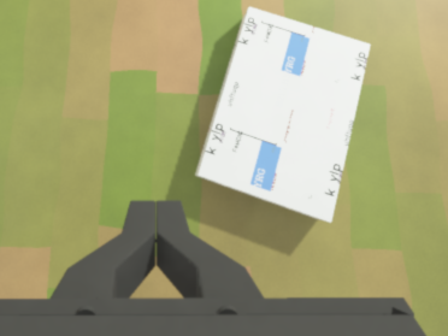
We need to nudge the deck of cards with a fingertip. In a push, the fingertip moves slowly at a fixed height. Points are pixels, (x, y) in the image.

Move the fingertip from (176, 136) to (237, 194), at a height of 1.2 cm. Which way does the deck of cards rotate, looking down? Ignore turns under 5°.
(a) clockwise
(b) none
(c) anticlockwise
c
